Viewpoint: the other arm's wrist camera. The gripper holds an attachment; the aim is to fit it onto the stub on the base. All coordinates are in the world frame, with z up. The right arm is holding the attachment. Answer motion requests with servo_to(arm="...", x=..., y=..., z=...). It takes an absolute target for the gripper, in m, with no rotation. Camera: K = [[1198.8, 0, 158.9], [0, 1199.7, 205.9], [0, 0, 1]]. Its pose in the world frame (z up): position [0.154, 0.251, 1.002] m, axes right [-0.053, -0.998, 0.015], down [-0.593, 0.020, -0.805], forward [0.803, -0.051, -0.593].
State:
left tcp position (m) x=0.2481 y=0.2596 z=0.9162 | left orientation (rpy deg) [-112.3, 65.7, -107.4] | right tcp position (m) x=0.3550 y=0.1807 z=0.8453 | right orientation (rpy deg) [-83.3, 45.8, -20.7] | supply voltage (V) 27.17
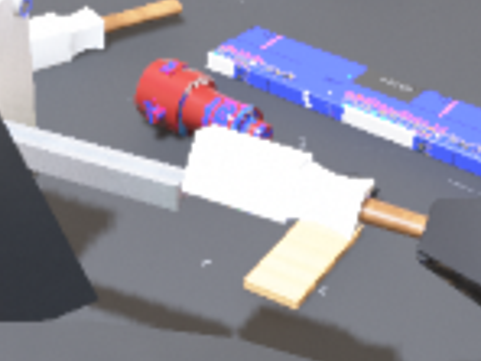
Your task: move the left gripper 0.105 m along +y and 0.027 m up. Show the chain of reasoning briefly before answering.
Now at x=0.2481 y=0.2596 z=0.9162
Move by x=0.0000 y=0.1050 z=0.0270
x: 0.2481 + 0.0000 = 0.2481
y: 0.2596 + 0.1050 = 0.3646
z: 0.9162 + 0.0270 = 0.9432
Final answer: servo_to(arm="left", x=0.2481, y=0.3646, z=0.9432)
